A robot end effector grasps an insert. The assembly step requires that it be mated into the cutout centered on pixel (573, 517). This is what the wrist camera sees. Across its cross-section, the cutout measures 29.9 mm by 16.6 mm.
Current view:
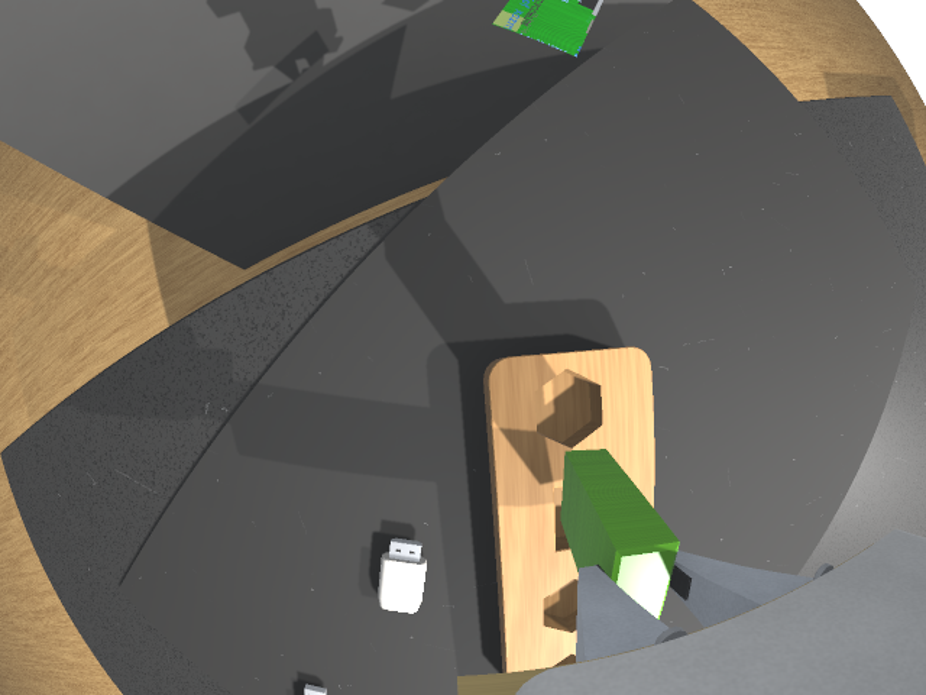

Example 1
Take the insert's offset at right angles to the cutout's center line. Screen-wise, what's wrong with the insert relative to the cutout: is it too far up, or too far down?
It's too far up on the screen.
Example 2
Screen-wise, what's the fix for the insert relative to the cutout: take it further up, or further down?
Take it further down on the screen.
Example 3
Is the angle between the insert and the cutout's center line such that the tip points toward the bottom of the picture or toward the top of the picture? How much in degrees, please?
8.5° up
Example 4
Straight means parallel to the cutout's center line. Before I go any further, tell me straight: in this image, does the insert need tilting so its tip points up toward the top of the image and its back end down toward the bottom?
No
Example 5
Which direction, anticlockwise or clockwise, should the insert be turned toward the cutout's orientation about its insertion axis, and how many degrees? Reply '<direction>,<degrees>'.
anticlockwise,3.3
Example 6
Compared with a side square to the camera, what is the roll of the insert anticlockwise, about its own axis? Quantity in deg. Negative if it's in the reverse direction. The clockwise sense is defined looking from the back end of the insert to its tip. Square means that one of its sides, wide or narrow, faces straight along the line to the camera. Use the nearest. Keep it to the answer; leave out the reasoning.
-28.5
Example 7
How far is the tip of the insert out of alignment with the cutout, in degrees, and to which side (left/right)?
6.4 degrees, right
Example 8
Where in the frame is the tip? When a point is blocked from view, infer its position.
[582, 483]
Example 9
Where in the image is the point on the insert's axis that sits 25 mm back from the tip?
[598, 514]
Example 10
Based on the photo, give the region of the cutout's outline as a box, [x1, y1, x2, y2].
[554, 482, 591, 551]
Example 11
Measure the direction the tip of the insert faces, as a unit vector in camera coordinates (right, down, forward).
[0.06, -0.10, 0.99]
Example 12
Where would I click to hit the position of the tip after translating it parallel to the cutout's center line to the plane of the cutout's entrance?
[572, 476]
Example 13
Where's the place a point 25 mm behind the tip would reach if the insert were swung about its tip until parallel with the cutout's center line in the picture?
[607, 503]
